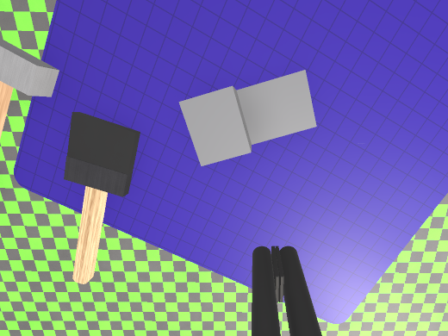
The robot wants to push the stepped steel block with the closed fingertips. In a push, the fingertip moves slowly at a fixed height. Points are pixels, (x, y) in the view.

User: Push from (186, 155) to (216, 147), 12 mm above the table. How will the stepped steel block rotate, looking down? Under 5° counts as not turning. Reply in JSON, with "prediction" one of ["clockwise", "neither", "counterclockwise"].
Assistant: {"prediction": "counterclockwise"}
